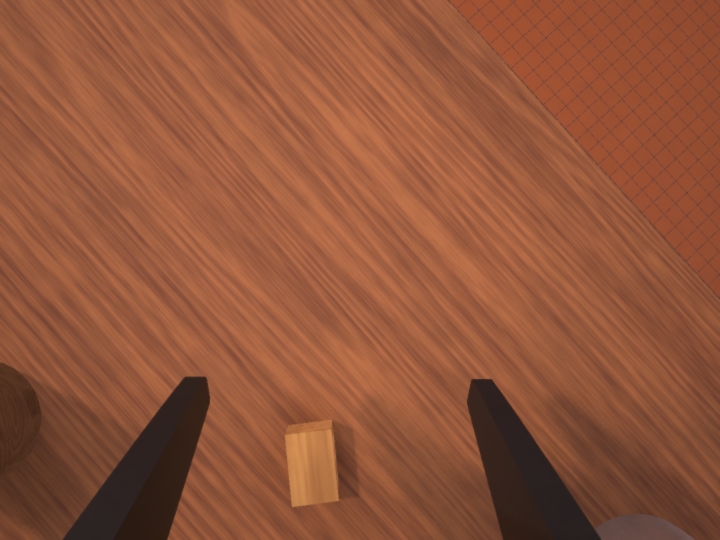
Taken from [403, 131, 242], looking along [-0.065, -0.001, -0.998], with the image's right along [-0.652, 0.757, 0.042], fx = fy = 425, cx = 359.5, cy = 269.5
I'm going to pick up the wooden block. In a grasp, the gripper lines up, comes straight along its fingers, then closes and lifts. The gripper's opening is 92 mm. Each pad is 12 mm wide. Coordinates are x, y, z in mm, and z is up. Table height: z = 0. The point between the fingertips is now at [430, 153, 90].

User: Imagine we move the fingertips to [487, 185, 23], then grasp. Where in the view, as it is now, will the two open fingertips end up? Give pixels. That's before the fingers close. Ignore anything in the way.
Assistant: [220, 487] and [404, 486]

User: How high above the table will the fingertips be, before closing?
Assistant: 23 mm

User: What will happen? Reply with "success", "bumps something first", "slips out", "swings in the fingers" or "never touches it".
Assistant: never touches it
